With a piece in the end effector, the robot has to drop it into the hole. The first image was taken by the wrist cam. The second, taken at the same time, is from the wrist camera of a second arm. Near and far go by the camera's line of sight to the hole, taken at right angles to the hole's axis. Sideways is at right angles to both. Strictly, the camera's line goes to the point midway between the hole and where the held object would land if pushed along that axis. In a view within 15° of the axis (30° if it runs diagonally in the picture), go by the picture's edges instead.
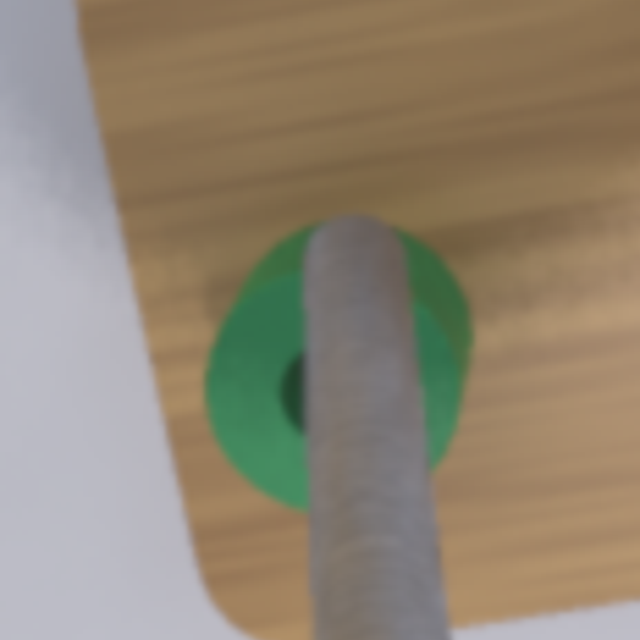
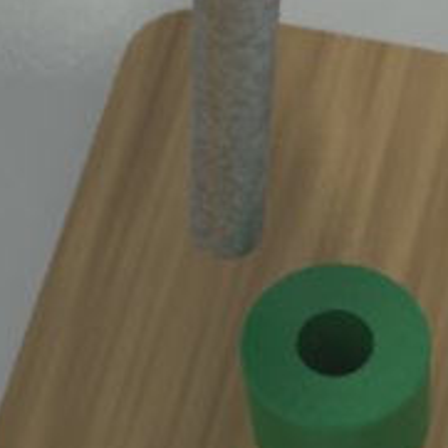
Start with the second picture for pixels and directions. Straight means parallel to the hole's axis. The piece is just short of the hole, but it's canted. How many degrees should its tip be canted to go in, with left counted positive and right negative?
-7°
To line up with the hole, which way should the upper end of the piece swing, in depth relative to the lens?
Toward the lens
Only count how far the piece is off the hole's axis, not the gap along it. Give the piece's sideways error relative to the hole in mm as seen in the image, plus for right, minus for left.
-11.2 mm
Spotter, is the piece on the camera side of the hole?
No
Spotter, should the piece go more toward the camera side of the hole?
Yes
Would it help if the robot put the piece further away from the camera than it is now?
No
